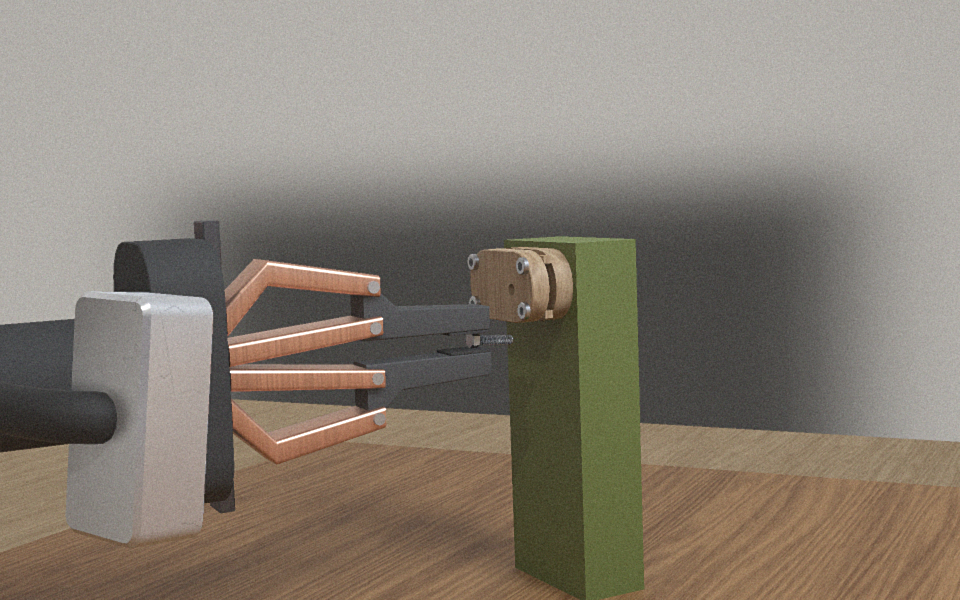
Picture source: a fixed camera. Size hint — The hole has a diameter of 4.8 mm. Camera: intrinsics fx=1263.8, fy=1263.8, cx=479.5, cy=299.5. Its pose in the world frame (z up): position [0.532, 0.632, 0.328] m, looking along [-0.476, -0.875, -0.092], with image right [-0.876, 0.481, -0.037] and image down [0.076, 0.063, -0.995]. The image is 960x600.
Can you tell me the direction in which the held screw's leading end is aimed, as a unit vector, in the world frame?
[-1.00, 0.01, -0.09]
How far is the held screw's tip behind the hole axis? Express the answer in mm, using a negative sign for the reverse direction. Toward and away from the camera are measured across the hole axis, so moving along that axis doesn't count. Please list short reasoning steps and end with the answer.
Leading end at [510, 339], hole at [511, 289]
Gap along the axis ≈ 1.7 mm
Pushed straight in, it lands at [514, 339]
Its miss has a component of 1.5 px away from the viewer
Scale that way ≈ 1.26 px/mm
Offset = 1.5 / 1.26 = 1.2 mm
So: 1.2
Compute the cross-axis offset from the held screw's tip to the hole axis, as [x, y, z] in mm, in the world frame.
[0.0, -1.2, 19.7]
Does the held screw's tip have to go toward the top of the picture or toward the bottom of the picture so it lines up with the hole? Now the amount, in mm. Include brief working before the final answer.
Leading end at [510, 339], hole at [511, 289]
Gap along the axis ≈ 1.7 mm
Pushed straight in, it lands at [514, 339]
Its miss has a component of 49.8 px toward the bottom of the picture
Scale that way ≈ 2.52 px/mm
Offset = 49.8 / 2.52 = 19.8 mm
So: 19.8 mm up
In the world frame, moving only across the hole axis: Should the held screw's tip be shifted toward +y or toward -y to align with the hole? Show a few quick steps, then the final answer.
Move toward the bottom of the picture ≈ -19.7 mm, along [0.00, 0.12, -0.99]
Move away from the viewer ≈ -1.2 mm, along [0.00, -0.99, -0.12]
y: -19.7 × 0.12 + -1.2 × -0.99 = -1.2 mm
So: -y
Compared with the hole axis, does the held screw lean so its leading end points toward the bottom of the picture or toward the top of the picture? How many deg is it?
5° down
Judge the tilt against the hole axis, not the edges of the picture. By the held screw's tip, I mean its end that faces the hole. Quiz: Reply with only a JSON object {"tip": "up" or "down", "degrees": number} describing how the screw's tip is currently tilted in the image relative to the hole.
{"tip": "down", "degrees": 5}
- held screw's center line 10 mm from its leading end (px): [488, 339]
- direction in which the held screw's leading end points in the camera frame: [0.88, 0.01, 0.48]
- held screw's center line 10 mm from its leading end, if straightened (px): [488, 342]
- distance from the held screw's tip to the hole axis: 19.8 mm
